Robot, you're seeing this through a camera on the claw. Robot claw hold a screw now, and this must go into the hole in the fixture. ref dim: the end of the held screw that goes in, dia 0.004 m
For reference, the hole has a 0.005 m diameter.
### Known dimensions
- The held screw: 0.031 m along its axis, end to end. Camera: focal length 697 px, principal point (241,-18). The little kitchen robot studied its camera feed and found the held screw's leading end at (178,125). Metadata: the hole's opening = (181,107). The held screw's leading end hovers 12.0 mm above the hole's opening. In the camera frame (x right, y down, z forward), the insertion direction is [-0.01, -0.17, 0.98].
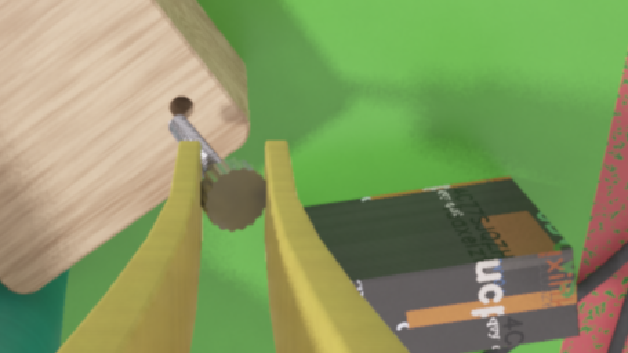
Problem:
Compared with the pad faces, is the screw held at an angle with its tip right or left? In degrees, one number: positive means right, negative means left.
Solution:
-20
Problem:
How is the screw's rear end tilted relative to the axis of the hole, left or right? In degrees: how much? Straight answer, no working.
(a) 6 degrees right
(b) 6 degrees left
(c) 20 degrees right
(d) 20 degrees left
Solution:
c
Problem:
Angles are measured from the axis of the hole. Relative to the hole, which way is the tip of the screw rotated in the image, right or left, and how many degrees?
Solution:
Left, 20 degrees
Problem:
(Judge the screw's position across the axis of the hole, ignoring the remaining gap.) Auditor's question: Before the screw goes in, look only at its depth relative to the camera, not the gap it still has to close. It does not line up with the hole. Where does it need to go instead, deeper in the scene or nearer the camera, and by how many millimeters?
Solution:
Deeper in the scene, 1 mm
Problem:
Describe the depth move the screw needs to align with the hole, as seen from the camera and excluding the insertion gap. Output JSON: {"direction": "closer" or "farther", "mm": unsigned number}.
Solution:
{"direction": "farther", "mm": 1}
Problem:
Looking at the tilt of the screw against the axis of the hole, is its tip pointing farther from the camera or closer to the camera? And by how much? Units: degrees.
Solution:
5 degrees farther
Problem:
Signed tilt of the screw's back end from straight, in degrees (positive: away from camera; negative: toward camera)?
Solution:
-5°
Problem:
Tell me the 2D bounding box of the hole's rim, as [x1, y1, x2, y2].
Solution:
[169, 95, 194, 119]
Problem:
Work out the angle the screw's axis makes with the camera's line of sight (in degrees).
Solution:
26
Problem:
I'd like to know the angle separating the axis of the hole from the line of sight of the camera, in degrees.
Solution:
21
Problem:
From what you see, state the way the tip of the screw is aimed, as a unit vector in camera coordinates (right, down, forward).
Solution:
[-0.36, -0.16, 0.92]
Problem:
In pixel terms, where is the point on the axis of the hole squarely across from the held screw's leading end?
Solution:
(176,130)
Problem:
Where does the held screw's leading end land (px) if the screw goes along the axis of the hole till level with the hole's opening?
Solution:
(182,102)
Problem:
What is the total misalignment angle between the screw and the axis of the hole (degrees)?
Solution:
20
